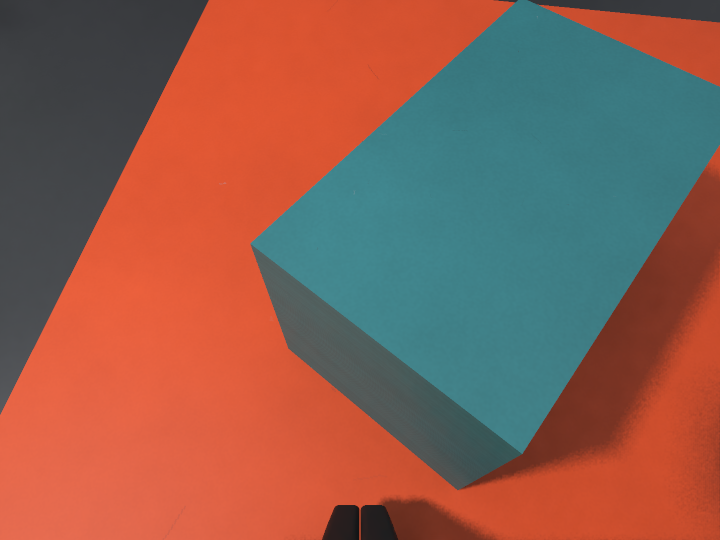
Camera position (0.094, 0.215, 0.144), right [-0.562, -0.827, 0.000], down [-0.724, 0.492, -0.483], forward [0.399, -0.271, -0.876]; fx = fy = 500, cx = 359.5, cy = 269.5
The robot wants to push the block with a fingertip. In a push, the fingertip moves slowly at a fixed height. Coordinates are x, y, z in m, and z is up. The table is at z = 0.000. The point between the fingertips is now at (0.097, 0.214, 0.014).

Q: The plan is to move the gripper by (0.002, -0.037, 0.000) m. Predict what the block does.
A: It slides, and turns counterclockwise by about 10° (seen from above).

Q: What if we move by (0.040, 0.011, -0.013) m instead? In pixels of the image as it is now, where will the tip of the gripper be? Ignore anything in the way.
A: (248, 423)

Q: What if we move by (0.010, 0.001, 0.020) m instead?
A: (326, 483)

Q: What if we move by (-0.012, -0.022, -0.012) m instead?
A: (458, 519)
